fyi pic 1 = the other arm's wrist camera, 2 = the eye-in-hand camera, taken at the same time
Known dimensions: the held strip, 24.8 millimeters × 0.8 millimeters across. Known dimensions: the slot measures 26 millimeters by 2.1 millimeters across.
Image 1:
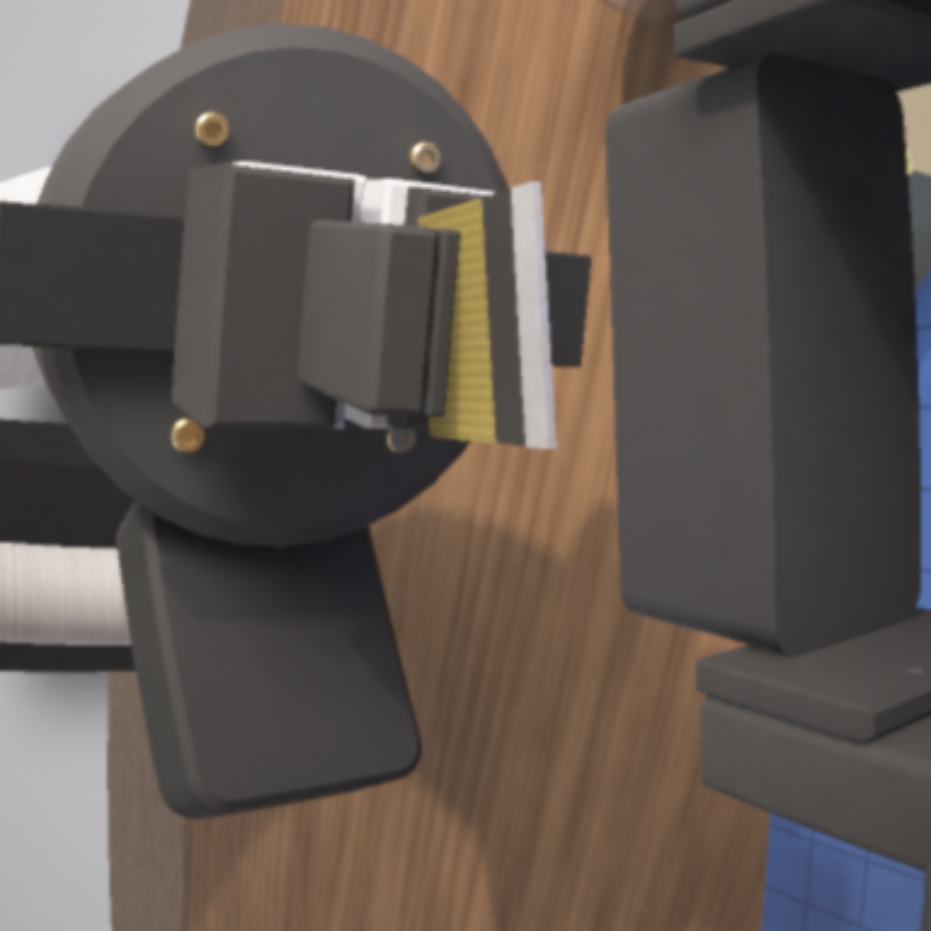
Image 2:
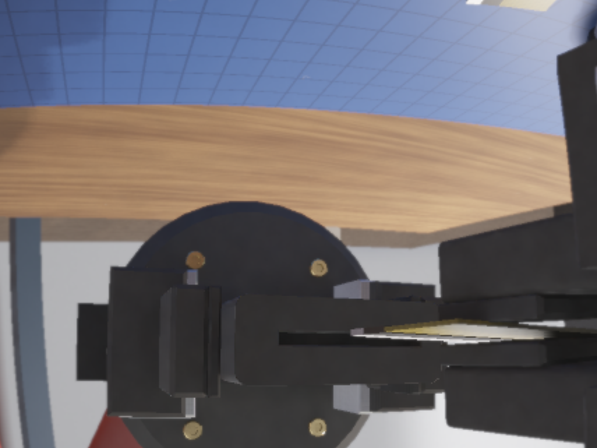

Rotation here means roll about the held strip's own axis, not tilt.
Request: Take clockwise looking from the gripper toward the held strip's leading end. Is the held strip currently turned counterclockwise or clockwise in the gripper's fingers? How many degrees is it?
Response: 5° clockwise

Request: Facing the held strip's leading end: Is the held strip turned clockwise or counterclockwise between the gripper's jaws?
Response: Counterclockwise
